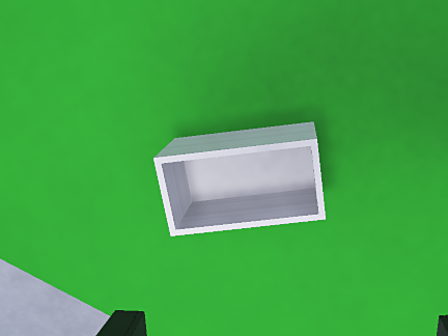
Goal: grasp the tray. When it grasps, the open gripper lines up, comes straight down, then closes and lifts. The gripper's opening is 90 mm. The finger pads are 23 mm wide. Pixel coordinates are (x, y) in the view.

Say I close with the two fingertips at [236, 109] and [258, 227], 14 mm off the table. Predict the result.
It's held firmly, and lifts cleanly.
